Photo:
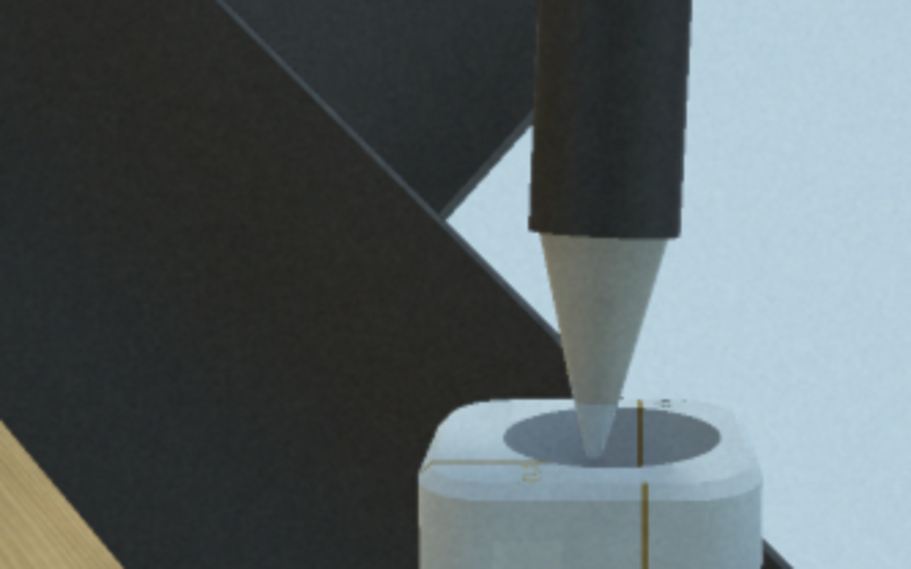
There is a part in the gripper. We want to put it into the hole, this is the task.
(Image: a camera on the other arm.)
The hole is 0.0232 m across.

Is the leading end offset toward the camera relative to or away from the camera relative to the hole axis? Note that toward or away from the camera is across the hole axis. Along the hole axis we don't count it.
toward

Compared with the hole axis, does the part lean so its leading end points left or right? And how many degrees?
left, 3 degrees

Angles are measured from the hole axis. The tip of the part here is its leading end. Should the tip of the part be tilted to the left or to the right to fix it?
The tip should be tilted to the right.

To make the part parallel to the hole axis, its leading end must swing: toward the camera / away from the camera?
away

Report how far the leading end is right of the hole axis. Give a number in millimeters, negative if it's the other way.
-1.9

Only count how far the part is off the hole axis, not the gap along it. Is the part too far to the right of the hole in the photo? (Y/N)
N
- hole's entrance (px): x=612, y=435
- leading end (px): x=593, y=456
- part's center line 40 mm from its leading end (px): x=612, y=57
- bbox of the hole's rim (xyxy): [503, 407, 720, 468]
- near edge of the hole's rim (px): x=612, y=468
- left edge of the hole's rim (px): x=503, y=435
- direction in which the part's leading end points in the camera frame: [-0.05, 1.00, 0.08]

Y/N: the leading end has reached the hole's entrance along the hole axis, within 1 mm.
yes
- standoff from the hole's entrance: 0.2 mm
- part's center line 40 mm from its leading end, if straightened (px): x=592, y=56
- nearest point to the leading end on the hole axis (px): x=612, y=433
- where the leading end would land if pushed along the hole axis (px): x=593, y=458
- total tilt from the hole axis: 6 degrees
